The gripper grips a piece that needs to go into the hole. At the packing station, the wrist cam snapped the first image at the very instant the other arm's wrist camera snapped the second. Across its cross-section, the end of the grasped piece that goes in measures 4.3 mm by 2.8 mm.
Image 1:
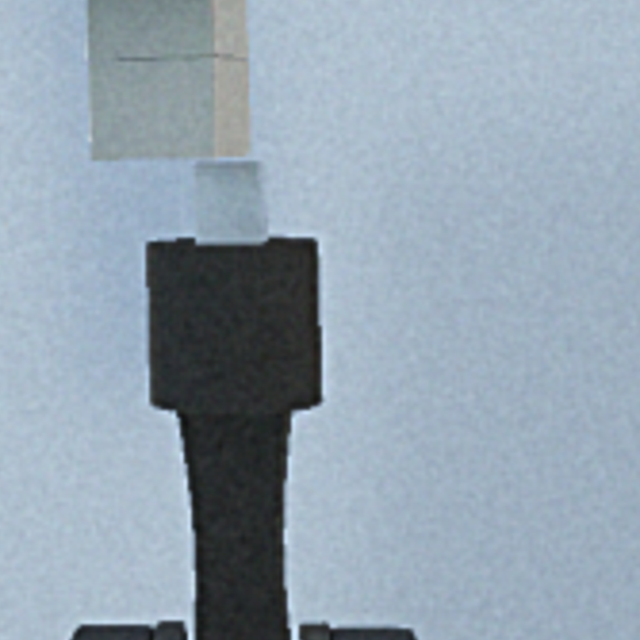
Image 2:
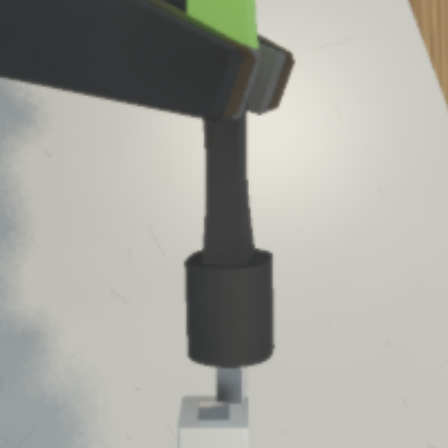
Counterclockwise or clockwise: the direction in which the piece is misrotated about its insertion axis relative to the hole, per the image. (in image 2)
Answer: clockwise
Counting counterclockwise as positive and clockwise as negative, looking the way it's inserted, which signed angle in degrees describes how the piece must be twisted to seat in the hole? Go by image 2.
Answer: 9°
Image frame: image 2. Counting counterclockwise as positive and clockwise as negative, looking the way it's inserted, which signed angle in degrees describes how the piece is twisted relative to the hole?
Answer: -9°
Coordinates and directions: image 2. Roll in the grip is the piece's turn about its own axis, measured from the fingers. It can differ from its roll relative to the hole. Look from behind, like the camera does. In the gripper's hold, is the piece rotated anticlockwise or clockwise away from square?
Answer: It's rotated anticlockwise by 8 degrees.
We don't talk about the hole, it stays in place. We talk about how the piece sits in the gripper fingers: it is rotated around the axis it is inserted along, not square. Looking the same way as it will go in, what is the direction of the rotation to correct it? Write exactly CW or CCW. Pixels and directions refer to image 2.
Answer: CW
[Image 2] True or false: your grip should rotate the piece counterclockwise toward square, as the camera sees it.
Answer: False
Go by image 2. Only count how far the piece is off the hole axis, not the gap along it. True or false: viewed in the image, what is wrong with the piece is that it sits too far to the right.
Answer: True
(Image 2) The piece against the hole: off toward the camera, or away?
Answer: away
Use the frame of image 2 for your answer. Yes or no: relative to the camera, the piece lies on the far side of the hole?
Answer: Yes
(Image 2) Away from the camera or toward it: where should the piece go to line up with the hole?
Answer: Toward it
